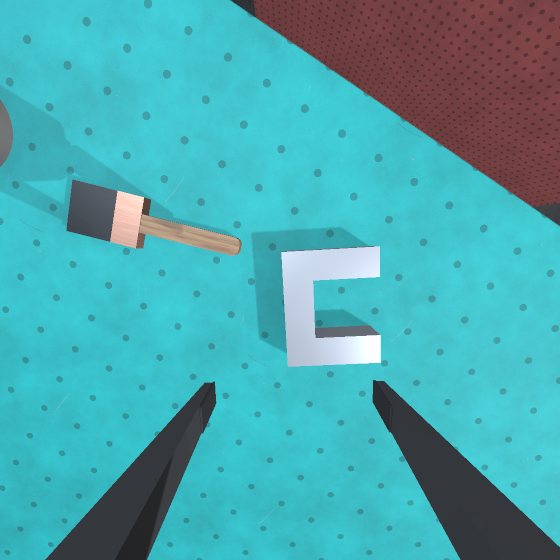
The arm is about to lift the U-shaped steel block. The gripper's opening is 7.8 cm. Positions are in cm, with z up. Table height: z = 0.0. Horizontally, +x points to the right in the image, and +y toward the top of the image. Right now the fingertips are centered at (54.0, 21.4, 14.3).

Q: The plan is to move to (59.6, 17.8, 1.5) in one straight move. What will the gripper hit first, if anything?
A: The U-shaped steel block

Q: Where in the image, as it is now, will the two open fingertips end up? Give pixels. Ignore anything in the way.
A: (305, 351) and (382, 350)

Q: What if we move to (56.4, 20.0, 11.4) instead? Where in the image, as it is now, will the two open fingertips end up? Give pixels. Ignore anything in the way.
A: (267, 386) and (394, 384)

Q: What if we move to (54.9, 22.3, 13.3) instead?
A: (237, 365) and (383, 363)
